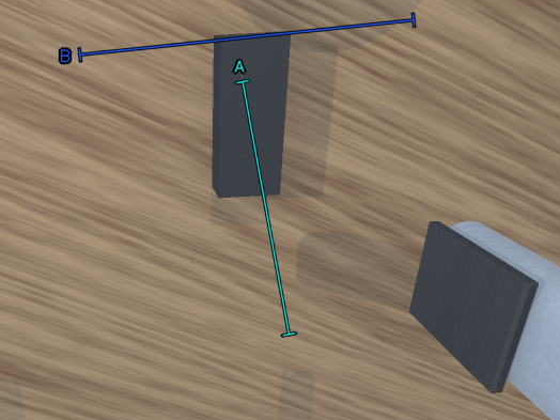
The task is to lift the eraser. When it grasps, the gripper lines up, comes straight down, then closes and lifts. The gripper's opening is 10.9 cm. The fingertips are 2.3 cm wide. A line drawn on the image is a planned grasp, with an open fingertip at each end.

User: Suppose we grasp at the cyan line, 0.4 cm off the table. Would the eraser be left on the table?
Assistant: Yes.
